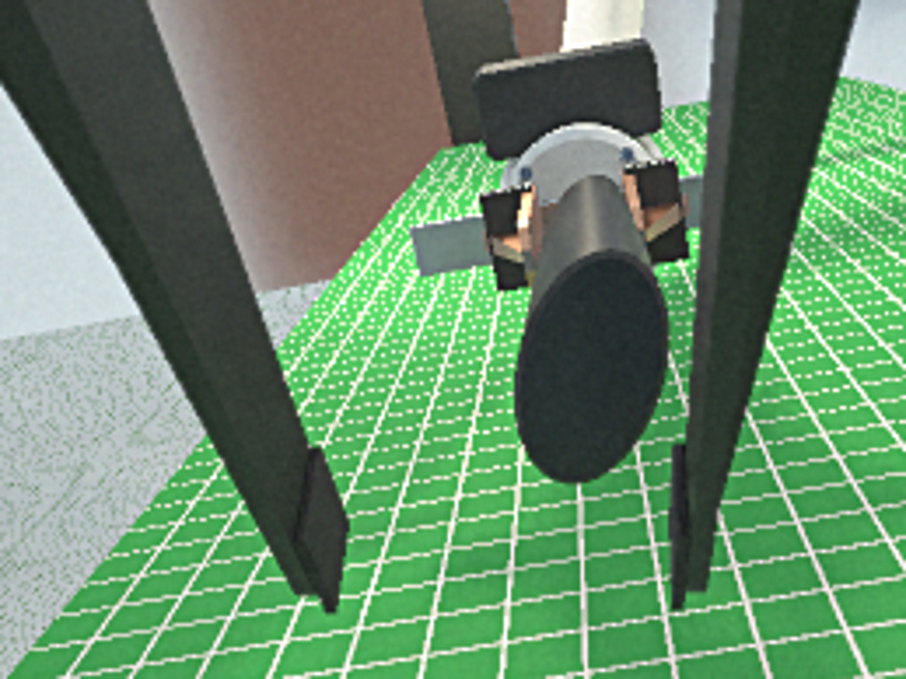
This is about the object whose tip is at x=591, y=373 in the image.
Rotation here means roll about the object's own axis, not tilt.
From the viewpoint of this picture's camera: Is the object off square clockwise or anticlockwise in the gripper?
Clockwise
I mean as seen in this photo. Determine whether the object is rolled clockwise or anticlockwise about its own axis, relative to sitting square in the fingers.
Clockwise
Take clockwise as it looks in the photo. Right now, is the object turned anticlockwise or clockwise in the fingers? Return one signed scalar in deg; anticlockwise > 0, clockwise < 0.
-24.7
